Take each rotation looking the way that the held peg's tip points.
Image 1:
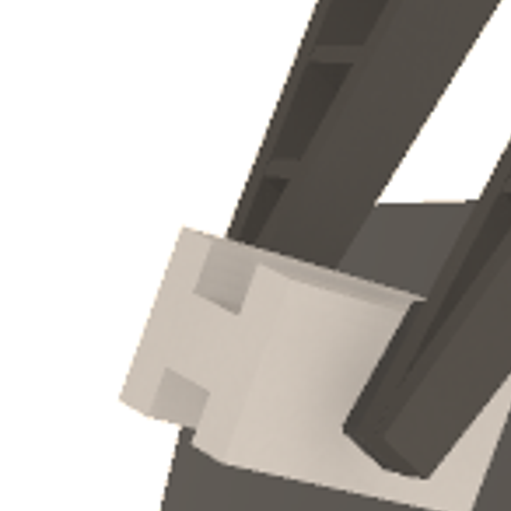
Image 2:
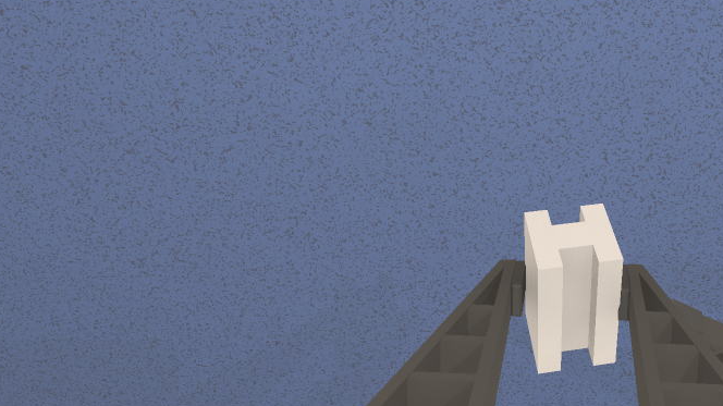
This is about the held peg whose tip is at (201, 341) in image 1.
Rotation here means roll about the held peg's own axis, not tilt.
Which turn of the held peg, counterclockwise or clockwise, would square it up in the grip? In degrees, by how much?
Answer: clockwise, 13.0°
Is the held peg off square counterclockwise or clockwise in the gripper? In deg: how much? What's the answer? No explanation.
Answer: counterclockwise, 13.0°
